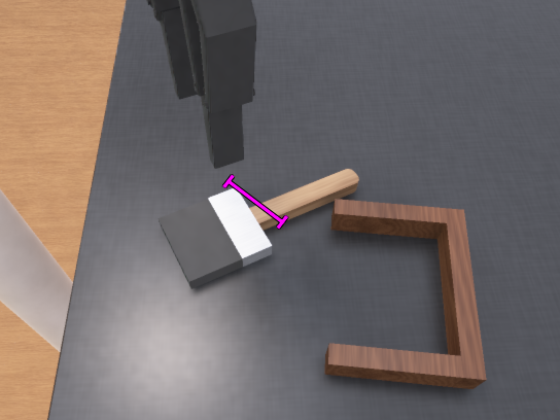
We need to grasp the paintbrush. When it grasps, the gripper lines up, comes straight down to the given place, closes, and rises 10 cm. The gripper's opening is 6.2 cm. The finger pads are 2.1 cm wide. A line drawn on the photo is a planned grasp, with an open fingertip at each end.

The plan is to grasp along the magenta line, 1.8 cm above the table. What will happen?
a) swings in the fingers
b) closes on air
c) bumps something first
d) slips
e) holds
b
